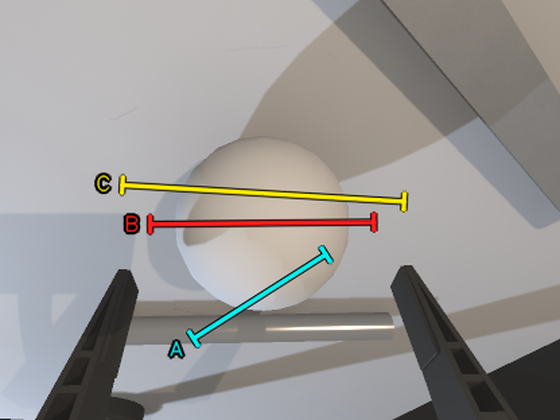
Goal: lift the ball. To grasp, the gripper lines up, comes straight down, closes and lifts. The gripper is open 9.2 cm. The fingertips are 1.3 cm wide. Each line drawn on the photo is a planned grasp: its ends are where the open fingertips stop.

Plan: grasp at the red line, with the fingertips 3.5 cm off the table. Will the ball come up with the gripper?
Yes.
